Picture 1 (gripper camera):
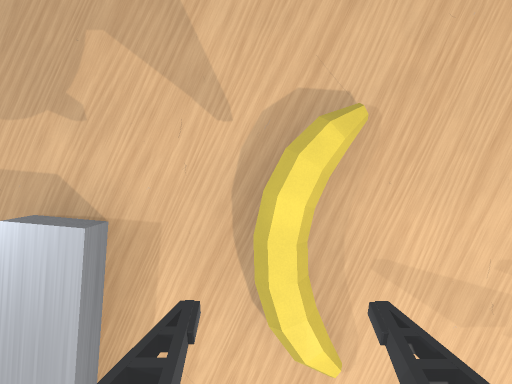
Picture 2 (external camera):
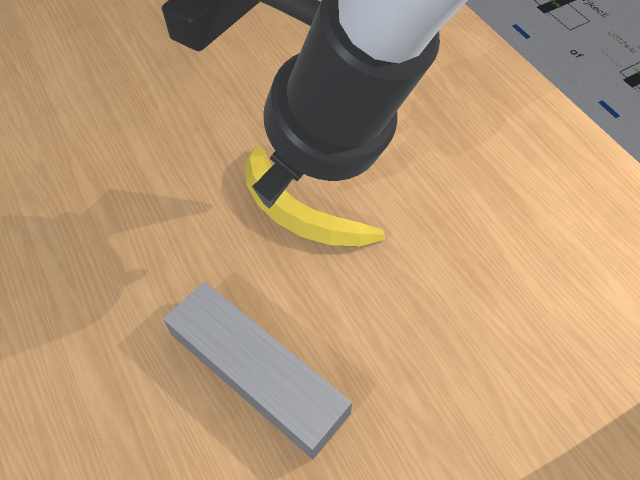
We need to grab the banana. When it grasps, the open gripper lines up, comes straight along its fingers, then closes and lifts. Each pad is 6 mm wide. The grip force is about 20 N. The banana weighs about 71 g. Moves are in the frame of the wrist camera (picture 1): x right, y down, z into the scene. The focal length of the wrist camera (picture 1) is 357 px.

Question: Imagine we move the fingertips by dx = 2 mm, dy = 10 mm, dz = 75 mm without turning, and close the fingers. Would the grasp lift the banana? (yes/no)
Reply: yes

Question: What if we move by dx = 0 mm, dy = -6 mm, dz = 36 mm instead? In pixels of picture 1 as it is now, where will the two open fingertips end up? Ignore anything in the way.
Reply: (212, 267) and (343, 268)

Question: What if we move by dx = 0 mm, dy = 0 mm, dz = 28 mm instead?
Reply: (210, 286) and (348, 286)

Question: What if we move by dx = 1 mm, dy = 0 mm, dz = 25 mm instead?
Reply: (212, 288) and (353, 289)

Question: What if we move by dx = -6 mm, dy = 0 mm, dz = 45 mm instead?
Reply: (202, 276) and (326, 277)

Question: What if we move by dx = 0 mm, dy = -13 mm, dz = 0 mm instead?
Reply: (200, 271) and (368, 272)

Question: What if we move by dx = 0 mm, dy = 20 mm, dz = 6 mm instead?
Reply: (202, 355) and (363, 356)

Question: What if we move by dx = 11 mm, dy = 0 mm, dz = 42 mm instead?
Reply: (237, 278) and (363, 278)
